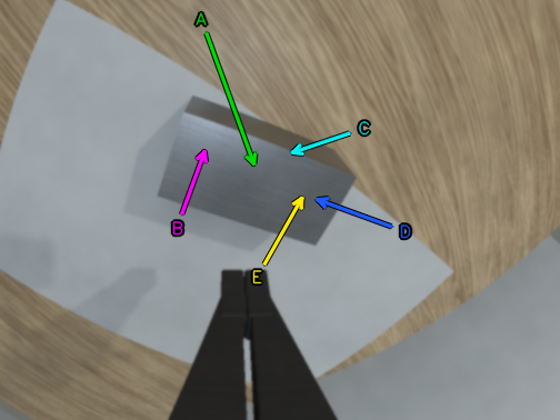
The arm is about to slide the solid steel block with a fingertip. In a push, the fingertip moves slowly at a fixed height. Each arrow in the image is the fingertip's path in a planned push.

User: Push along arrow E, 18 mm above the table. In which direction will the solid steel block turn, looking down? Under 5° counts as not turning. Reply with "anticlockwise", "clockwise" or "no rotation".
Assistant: anticlockwise
